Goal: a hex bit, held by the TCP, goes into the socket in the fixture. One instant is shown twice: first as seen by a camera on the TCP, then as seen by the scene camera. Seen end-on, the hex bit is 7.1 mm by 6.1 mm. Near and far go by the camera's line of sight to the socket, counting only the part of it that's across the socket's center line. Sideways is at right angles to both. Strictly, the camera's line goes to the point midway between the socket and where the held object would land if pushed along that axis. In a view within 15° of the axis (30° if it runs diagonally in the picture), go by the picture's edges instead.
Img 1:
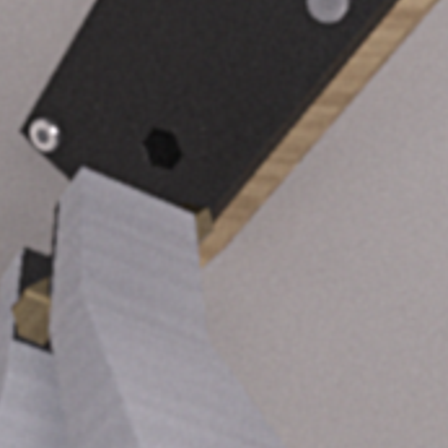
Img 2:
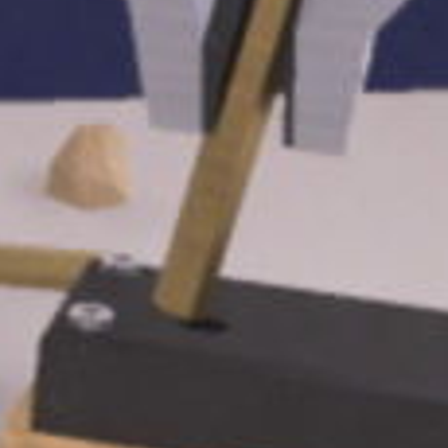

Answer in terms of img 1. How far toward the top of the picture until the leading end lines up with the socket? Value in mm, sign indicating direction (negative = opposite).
+12.5
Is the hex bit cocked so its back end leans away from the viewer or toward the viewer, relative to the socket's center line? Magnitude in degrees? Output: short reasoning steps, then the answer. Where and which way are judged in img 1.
If it were straight, the hex bit would be seen about 37° from end-on
It's seen about 28° from end-on
Its back end leans 37 - 28 = 9° toward the viewer, so its leading end points away from the viewer
=> 9 deg toward
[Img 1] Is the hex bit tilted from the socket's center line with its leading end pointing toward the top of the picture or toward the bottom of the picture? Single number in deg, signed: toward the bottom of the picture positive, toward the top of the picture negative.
+3
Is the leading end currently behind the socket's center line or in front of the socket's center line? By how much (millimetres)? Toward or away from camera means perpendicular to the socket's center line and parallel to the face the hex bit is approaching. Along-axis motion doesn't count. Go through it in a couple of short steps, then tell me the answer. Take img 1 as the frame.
Img 1: leading end at (194, 222), socket at (161, 149)
Img 2: leading end at (178, 310), socket at (202, 323)
Let g be the gap along the axis, d the offset away from img 1's camera, and s the offset downward in img 1
s ≈ 12.5 mm
In img 1 it looks 1.4 mm out along the axis: 0.59 g + 0.81 d - 0.05 s = 1.4
In img 2 it looks 1.2 mm out along the axis: 0.95 g + 0.1 d - 0.29 s = 1.2
Solving: g = 5.2 mm, d = -1.3 mm
=> 1.3 mm in front
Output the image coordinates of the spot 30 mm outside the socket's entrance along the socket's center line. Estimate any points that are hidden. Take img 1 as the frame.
(53, 216)
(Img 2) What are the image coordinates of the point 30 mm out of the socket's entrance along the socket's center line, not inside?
(232, 95)
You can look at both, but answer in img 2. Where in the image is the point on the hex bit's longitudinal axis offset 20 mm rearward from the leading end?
(225, 160)
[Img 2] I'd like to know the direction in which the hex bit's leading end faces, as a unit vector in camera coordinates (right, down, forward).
[-0.26, 0.88, 0.39]
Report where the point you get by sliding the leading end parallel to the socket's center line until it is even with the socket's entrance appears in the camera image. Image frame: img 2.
(173, 349)
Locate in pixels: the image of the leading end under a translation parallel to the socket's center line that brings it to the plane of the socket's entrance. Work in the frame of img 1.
(210, 211)
